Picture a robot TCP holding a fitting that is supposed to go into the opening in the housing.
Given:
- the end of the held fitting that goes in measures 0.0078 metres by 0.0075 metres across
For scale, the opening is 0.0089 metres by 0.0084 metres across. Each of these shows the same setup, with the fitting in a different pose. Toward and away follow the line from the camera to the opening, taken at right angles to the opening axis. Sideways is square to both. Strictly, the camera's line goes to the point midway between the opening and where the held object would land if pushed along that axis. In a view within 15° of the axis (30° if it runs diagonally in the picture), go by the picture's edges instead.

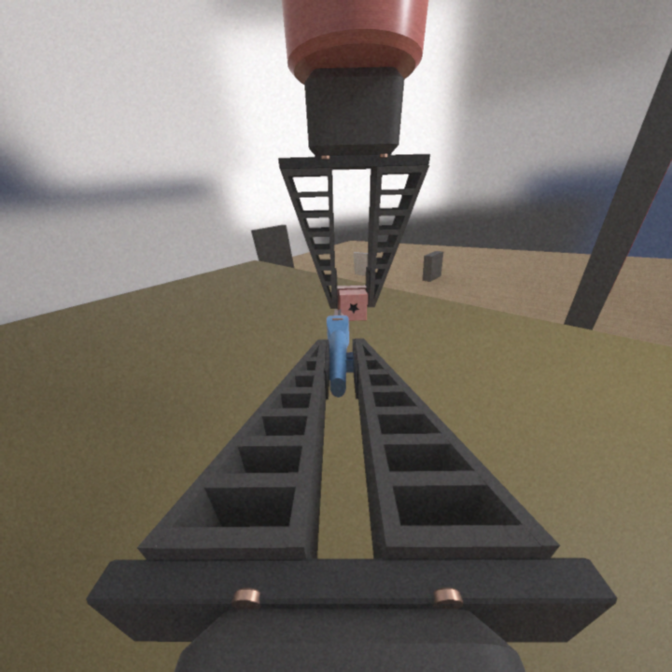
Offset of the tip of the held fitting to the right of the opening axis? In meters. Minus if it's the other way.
-0.0123

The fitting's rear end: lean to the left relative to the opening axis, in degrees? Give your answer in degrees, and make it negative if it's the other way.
3
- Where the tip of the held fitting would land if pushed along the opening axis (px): [337, 311]
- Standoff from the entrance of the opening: 0.0040 m

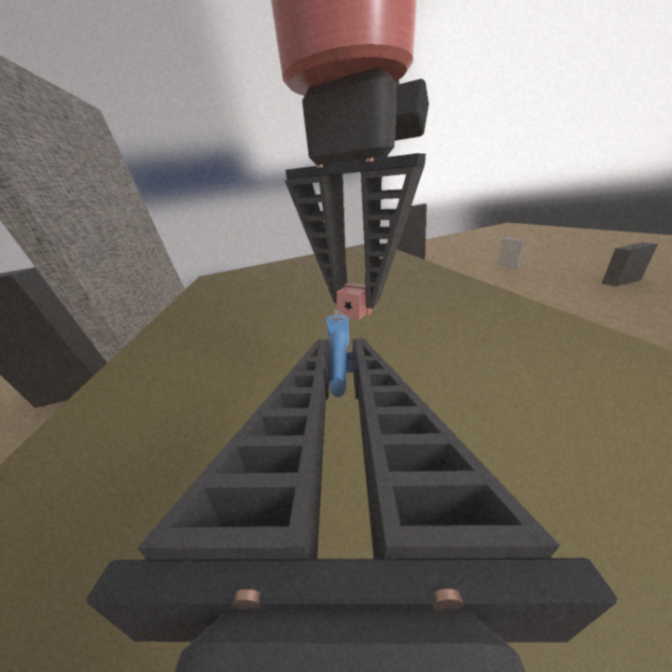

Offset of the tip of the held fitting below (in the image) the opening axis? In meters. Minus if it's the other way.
0.0000

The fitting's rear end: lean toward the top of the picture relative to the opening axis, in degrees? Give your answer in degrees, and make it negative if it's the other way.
-18

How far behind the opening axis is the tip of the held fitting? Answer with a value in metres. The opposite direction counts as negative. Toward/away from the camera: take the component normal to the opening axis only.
0.0000
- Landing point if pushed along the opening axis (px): [348, 305]
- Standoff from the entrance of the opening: 0.0172 m

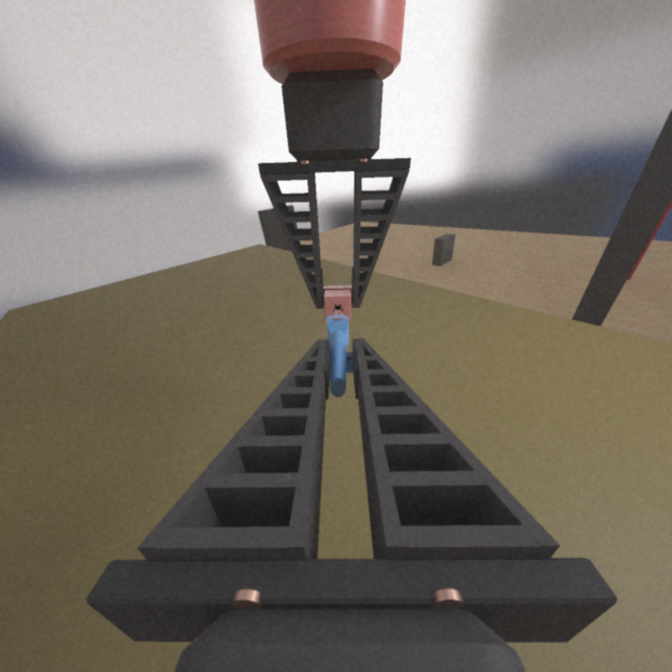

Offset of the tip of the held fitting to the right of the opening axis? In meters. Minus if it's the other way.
0.0000

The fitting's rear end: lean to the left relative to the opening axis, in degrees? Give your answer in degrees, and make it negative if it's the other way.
0

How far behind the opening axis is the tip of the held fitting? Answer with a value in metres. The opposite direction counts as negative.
-0.0001
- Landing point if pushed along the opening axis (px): [337, 308]
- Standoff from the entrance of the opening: 0.0087 m

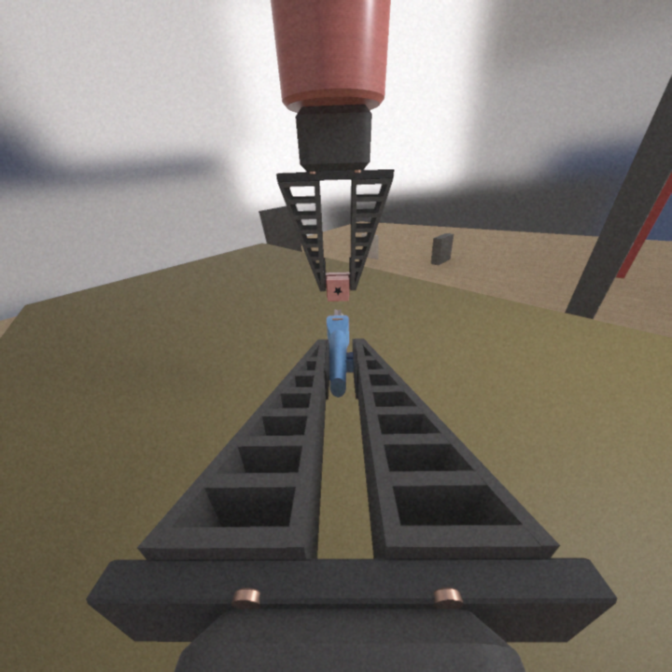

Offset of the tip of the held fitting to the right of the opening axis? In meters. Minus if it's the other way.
0.0000

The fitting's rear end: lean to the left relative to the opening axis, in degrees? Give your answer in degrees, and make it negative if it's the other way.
0

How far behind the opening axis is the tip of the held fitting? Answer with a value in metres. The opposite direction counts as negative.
0.0000
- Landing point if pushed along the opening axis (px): [337, 290]

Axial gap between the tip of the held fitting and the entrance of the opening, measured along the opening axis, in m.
Unclear from this far: about 0.0350 to 0.0600 m. A closer look would settle it.

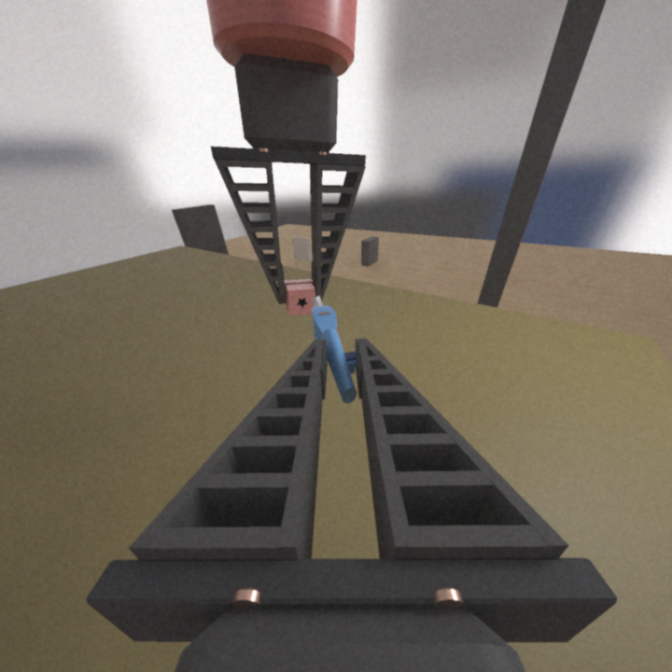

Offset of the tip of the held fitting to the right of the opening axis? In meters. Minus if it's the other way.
0.0099

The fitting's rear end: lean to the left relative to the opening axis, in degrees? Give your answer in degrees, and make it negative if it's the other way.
5

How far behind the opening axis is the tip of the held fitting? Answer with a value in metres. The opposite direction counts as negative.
-0.0026
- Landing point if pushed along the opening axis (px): [312, 293]
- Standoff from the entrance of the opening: 0.0154 m
